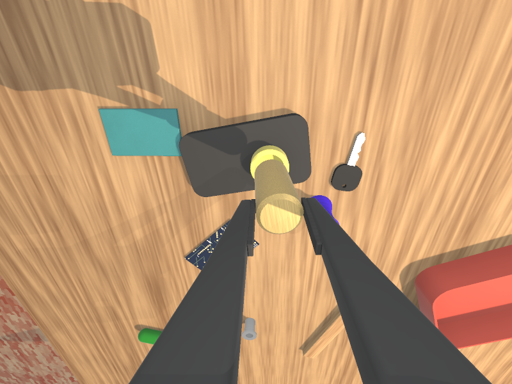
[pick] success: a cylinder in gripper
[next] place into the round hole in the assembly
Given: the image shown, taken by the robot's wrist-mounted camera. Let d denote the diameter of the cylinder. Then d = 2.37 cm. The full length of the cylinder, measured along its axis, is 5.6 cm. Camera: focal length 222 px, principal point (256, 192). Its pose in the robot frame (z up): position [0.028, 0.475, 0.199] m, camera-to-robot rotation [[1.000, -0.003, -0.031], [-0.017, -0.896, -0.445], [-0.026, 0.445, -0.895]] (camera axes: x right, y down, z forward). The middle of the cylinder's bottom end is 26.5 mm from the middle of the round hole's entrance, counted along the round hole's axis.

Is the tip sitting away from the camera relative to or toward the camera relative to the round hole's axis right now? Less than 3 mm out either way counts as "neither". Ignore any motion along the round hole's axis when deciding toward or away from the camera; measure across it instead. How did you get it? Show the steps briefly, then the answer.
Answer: Tip at (270, 174), round hole at (269, 168)
Gap along the axis ≈ 26.5 mm
Pushed straight in, it lands at (269, 162)
Its miss has a component of 6.2 px toward the camera
Scale that way ≈ 1.15 px/mm
Offset = 6.2 / 1.15 = 5.4 mm
So: Toward
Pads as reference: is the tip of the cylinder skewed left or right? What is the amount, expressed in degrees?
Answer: Left, 3°
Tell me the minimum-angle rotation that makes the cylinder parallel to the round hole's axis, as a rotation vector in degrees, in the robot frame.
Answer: [0, -3, 0]
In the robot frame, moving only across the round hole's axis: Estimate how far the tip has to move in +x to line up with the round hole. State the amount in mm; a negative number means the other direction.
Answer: 0.0
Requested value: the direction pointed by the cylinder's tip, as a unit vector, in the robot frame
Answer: [-0.05, 0.00, -1.00]
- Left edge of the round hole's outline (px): (255, 169)
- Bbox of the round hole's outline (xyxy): [255, 154, 284, 181]
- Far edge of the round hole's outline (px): (270, 181)
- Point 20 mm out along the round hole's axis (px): (270, 177)
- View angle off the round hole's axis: 20°
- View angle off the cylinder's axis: 22°
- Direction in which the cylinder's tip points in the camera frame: [-0.02, -0.44, 0.90]
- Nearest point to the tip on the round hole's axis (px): (270, 181)
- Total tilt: 3°
